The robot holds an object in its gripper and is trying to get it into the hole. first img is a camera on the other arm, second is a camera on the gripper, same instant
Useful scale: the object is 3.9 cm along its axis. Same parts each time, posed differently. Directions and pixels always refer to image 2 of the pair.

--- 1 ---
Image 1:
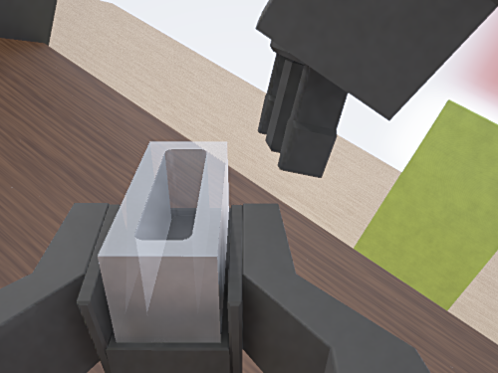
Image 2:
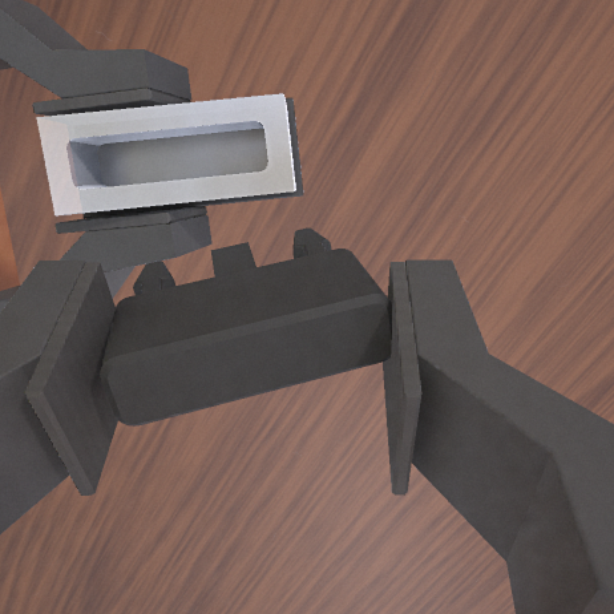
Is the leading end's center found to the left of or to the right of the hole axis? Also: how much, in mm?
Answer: right, 11.9 mm
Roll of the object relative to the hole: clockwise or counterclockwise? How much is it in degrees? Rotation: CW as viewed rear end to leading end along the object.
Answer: counterclockwise, 5°
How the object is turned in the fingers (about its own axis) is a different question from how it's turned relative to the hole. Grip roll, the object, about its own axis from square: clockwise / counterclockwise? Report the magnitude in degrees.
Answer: counterclockwise, 9°
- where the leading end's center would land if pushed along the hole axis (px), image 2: (236, 262)
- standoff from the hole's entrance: 3.2 mm

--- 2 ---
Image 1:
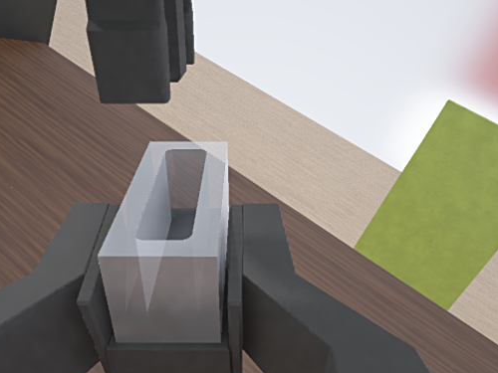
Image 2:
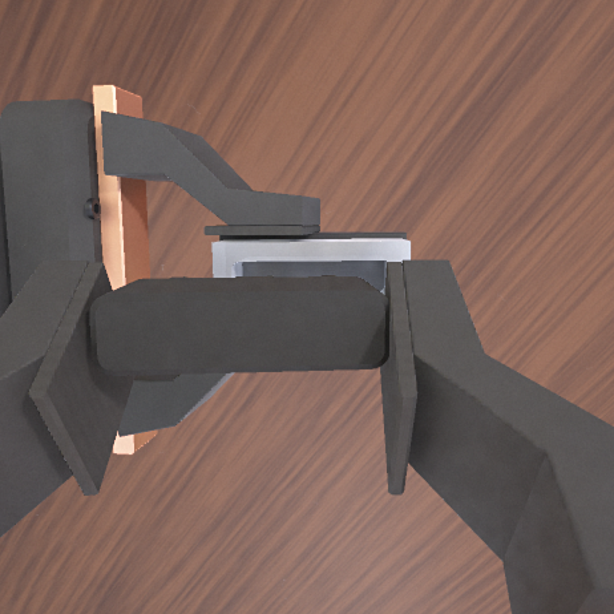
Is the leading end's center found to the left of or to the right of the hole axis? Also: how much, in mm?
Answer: left, 10.5 mm
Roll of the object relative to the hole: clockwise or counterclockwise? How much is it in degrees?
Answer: 0°
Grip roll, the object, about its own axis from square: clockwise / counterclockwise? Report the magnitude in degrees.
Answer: 0°
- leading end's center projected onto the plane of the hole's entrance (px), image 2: (266, 283)
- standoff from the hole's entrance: 22.9 mm

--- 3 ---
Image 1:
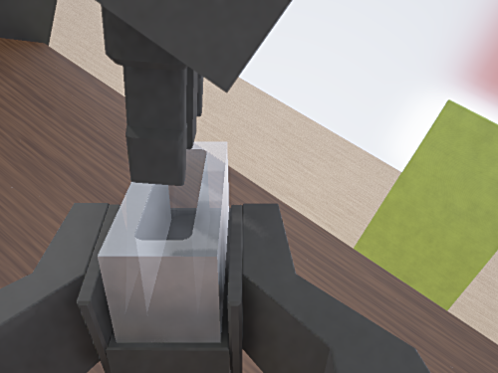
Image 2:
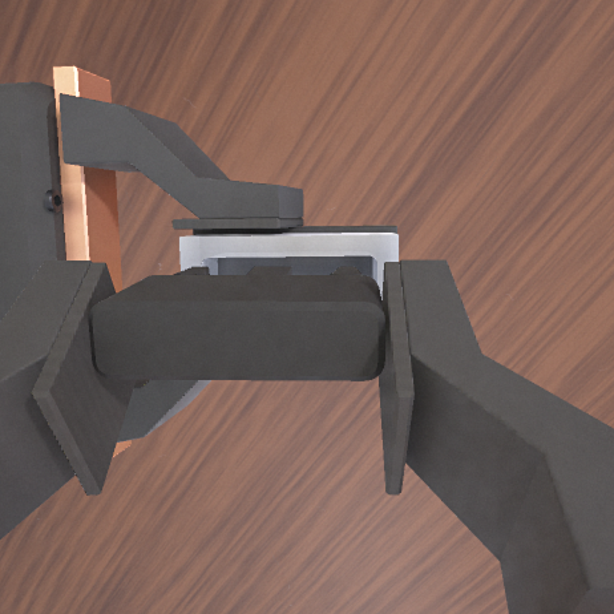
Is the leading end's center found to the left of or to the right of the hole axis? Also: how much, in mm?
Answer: left, 2.2 mm
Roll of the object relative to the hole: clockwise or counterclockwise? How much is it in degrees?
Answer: clockwise, 1°
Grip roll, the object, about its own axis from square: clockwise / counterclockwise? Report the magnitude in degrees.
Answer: 0°
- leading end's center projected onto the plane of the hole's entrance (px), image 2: (279, 280)
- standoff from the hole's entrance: 10.1 mm

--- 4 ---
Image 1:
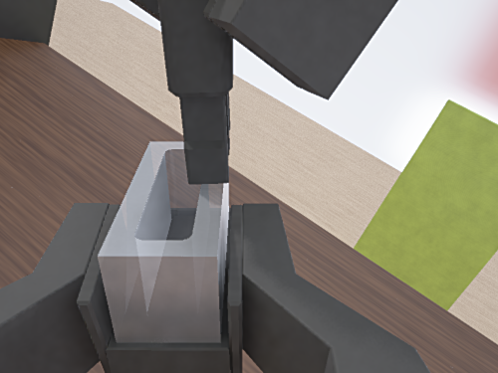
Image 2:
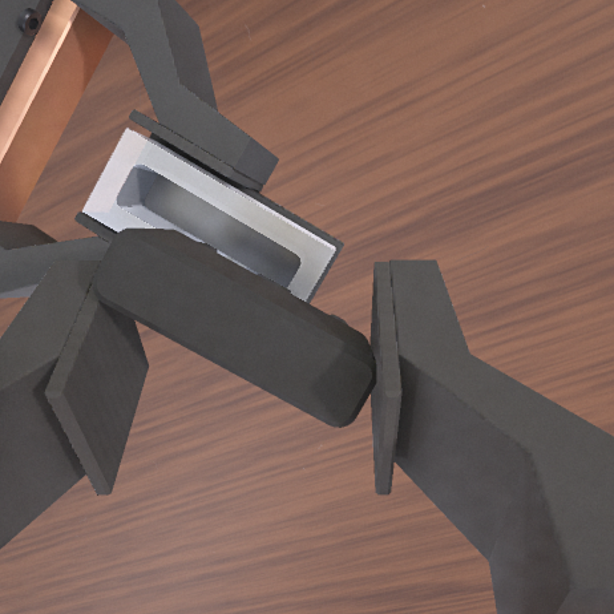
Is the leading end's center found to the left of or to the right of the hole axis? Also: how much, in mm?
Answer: right, 10.6 mm
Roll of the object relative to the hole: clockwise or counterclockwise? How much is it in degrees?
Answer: counterclockwise, 1°
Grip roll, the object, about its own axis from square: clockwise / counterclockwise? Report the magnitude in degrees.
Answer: clockwise, 29°
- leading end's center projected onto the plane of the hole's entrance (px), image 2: (266, 299)
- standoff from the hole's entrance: 0.6 mm

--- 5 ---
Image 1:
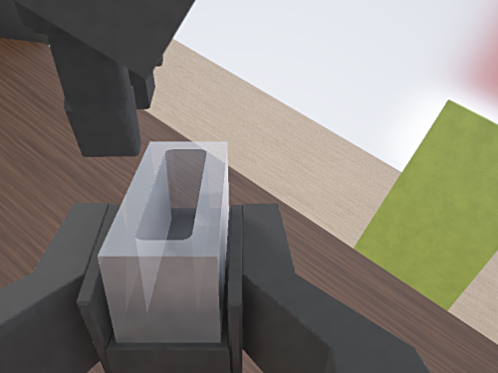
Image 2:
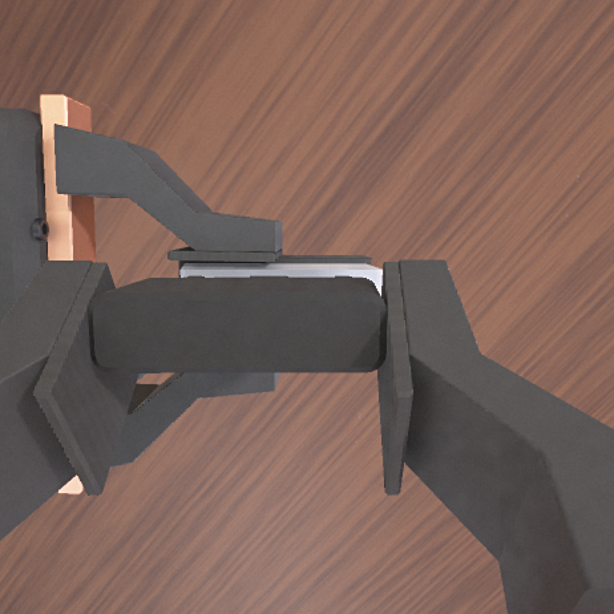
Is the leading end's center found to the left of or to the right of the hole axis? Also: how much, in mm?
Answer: left, 4.8 mm
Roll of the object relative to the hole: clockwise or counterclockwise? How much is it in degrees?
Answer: counterclockwise, 1°
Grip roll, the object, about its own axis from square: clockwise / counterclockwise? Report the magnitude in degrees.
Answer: 0°
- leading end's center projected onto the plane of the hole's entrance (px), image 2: (263, 285)
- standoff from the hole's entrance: 18.0 mm
